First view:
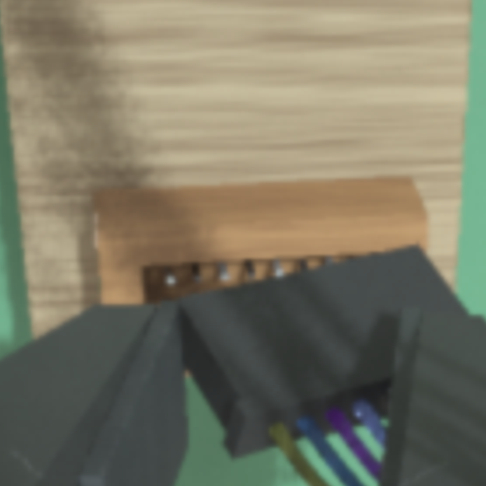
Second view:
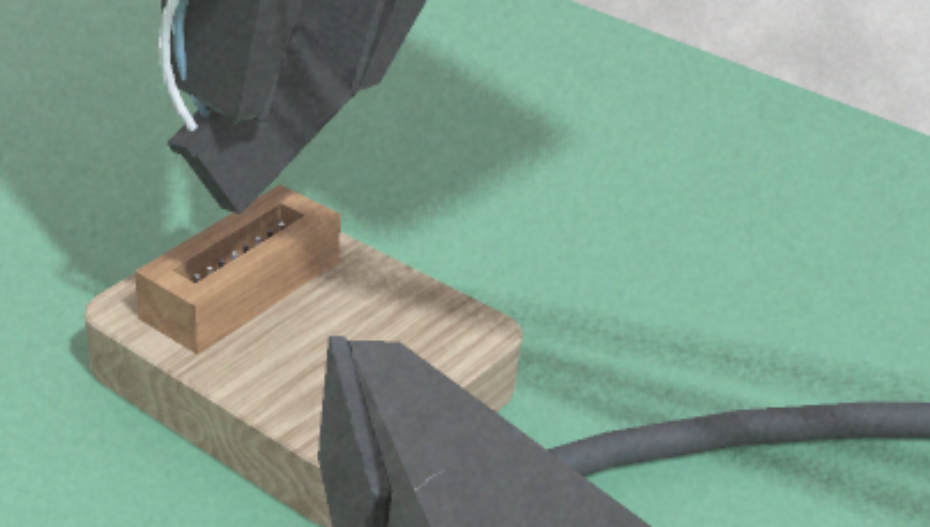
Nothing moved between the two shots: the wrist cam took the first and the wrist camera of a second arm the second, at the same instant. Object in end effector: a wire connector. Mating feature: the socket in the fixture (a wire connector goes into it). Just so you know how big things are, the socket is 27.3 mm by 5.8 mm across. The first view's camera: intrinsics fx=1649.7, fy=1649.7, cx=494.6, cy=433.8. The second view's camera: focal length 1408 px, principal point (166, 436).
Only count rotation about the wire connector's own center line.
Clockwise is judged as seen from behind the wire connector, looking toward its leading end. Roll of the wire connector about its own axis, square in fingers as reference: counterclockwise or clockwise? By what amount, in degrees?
20.3° clockwise

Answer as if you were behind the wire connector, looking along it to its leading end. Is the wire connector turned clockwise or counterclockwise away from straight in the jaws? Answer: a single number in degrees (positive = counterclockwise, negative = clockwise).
-20.3
